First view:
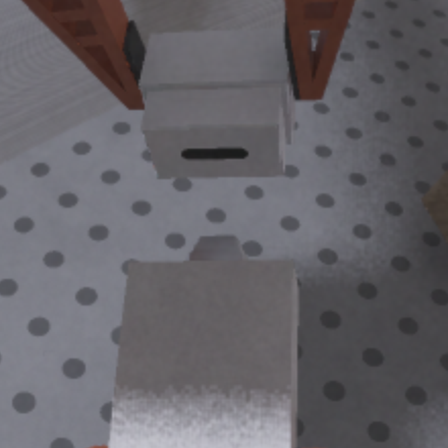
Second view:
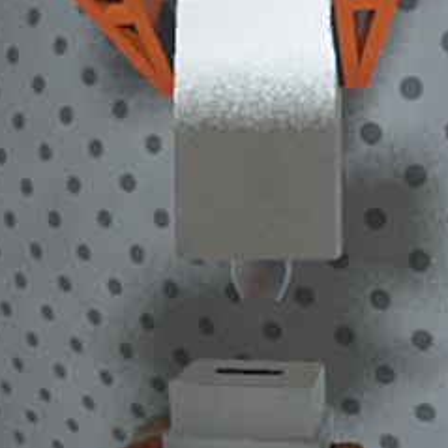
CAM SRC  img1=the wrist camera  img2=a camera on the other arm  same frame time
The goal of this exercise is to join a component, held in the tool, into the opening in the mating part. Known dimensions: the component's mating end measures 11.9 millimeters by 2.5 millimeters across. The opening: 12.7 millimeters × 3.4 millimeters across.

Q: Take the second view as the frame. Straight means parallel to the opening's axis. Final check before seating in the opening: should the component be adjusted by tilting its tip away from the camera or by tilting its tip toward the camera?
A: It should be adjusted by tilting its tip 3° away from the camera.

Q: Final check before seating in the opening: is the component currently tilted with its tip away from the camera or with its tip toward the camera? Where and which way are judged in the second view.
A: It is tilted with its tip 3° toward the camera.

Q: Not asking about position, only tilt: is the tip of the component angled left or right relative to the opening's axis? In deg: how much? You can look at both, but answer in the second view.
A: left, 1 deg

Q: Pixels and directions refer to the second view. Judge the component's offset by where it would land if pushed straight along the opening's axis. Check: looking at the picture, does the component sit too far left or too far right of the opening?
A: Too far right

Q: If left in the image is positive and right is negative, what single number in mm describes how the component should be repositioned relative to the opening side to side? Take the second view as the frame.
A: +3 mm

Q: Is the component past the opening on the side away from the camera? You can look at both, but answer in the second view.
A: Yes

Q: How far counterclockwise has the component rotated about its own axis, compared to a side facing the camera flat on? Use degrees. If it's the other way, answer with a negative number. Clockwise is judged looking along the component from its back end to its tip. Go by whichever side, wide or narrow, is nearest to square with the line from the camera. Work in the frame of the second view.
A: -12

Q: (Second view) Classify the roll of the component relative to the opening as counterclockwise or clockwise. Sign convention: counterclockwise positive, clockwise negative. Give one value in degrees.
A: 1

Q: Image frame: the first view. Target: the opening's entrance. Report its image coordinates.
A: [214, 153]

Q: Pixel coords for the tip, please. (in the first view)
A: [218, 237]

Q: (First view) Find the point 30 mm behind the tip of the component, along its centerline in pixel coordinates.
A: [208, 389]

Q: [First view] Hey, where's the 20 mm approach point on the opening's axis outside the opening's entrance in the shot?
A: [204, 246]

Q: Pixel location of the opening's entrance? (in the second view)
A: [248, 371]

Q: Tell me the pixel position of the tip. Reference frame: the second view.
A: [261, 299]

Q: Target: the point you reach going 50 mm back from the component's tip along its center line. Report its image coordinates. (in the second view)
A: [260, 38]

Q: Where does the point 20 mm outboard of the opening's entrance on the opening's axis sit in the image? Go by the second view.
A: [244, 260]

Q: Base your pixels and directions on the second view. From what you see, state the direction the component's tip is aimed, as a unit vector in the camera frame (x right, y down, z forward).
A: [0.01, 1.00, 0.07]

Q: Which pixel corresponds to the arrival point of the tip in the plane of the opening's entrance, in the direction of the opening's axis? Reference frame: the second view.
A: [263, 354]

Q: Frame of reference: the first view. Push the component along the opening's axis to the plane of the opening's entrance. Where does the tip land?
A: [222, 190]

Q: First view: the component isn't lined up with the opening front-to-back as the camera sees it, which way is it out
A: back, away from the camera
